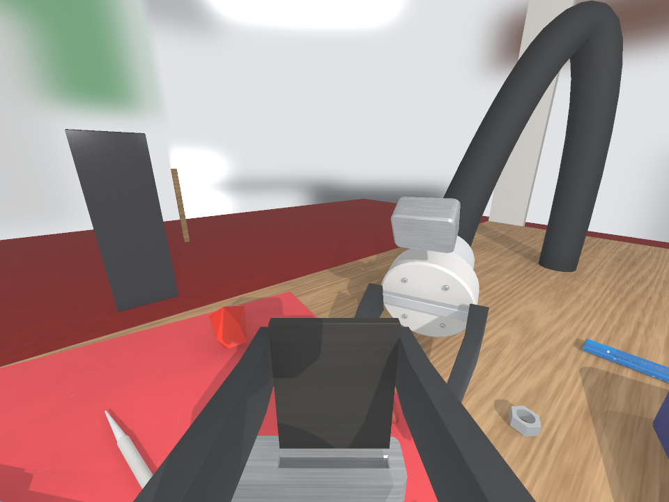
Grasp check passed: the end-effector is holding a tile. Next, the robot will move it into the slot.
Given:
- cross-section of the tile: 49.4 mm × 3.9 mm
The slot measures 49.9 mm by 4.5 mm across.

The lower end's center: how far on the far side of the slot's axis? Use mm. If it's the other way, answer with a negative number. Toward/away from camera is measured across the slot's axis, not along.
2.0
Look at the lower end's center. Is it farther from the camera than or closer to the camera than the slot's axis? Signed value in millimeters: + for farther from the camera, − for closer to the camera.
2.0
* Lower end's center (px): (334, 444)
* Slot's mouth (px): (333, 461)
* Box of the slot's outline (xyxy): [278, 456, 388, 467]
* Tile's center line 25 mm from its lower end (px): (334, 402)
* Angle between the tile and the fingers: 90°
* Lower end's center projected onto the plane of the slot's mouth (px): (334, 457)
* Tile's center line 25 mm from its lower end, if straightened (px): (334, 402)
